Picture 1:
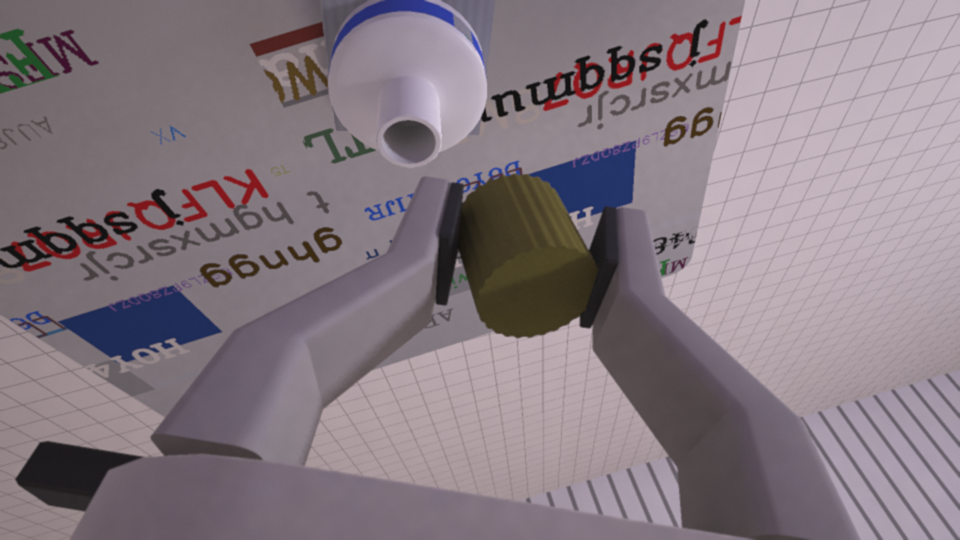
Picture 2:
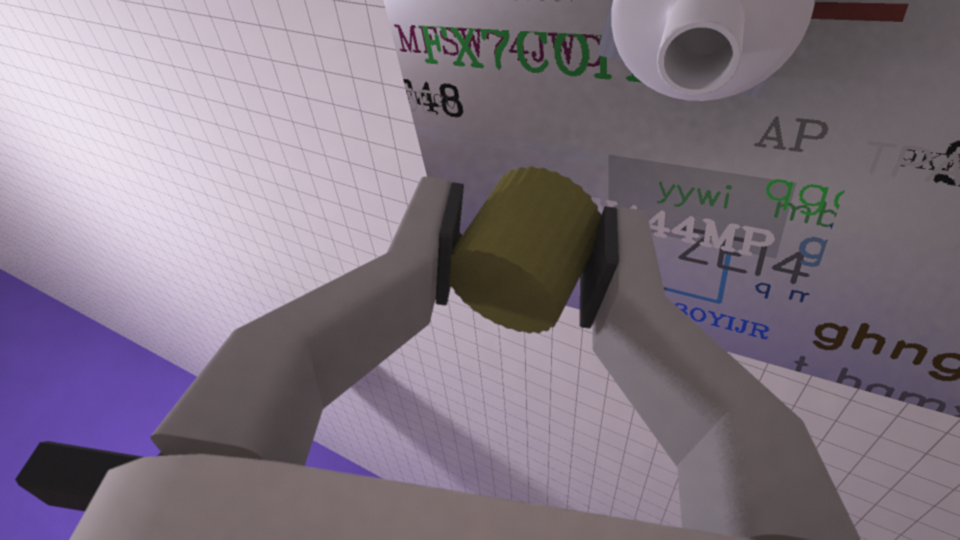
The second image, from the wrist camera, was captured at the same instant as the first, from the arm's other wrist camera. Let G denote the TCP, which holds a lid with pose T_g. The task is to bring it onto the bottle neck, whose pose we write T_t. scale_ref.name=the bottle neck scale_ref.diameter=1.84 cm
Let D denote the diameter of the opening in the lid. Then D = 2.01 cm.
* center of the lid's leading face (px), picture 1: [508, 221]
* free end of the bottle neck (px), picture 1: [409, 142]
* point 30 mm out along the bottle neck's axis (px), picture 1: [409, 217]
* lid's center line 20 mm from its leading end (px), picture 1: [535, 285]
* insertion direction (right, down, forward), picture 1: [-0.08, -0.76, 0.64]
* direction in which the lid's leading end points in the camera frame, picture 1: [-0.22, -0.67, 0.71]
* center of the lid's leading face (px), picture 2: [547, 211]
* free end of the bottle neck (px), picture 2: [697, 59]
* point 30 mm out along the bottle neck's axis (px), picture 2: [684, 130]
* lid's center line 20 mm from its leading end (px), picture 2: [505, 283]
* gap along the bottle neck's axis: 47 mm
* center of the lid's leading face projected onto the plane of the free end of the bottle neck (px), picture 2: [594, 95]
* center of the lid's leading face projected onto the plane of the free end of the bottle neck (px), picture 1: [487, 96]
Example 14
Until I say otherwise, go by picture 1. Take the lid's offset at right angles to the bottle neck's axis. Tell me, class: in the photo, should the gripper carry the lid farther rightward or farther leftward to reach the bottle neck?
It should carry it farther leftward.
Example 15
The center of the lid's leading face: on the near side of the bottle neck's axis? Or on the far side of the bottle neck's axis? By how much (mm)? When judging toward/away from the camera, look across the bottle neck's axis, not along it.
near side, 13 mm
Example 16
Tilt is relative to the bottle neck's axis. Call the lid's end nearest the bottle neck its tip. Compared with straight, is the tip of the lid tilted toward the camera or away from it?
The tip is tilted 6° away from the camera.
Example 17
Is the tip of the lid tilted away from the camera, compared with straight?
Yes
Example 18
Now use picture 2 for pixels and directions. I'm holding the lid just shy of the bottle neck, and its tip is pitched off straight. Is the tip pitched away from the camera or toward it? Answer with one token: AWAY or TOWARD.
TOWARD
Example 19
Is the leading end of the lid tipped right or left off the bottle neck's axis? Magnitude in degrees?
right, 8°
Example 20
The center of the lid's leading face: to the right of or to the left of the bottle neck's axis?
left
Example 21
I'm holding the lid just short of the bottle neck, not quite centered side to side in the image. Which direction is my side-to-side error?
Leftward.
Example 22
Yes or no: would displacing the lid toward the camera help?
Yes
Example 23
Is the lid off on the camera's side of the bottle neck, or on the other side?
the other side
